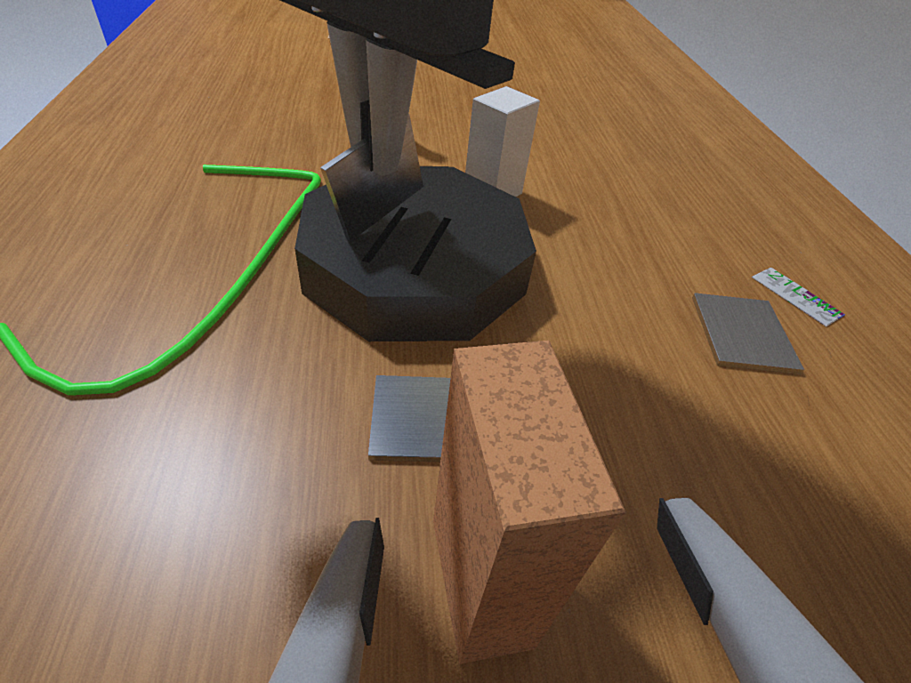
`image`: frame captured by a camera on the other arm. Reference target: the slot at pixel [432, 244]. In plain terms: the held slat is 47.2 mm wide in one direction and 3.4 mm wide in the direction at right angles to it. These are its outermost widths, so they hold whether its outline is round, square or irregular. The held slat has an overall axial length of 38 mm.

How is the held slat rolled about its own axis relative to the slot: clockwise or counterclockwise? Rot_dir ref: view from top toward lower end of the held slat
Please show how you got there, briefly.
Across its lower end, its midline runs from (348, 240) to (421, 185)
Matched to the slot, that would run from (367, 246) to (403, 180)
So it's rolled about 26° clockwise
Answer: Clockwise

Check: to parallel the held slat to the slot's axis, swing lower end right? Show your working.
Lower end at (386, 212)
30 mm back along its center line: (371, 157)
If it were straight, that would be at (385, 151)
The difference has a component of 14.2 px left
At about 2.35 px/mm, that's 14.2 / 2.35 = 6.0 mm
Its top leans asin(6.0 / 30) = 12° that way, so its lower end points right
Answer: No

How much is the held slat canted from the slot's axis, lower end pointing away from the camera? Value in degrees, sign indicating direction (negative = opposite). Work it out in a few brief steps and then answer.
Lower end at (386, 212)
30 mm back along its center line: (371, 157)
If it were straight, that would be at (385, 151)
The difference has a component of 4.1 px towards the camera
At about 1.12 px/mm, that's 4.1 / 1.12 = 3.7 mm
Its top leans asin(3.7 / 30) = 7° that way, so its lower end points away from the camera
Answer: 7

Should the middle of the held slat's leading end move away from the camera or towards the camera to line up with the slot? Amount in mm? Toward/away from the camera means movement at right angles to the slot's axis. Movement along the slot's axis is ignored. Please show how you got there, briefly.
Lower end at (386, 212), slot at (432, 244)
Gap along the axis ≈ 5.6 mm
Pushed straight in, it lands at (386, 222)
Its miss has a component of 20.2 px away from the camera
Scale that way ≈ 1.23 px/mm
Offset = 20.2 / 1.23 = 16.4 mm
Answer: Towards, 16.4 mm
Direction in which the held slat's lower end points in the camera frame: [0.13, 0.59, 0.80]
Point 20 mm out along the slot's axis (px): (434, 206)
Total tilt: 14°
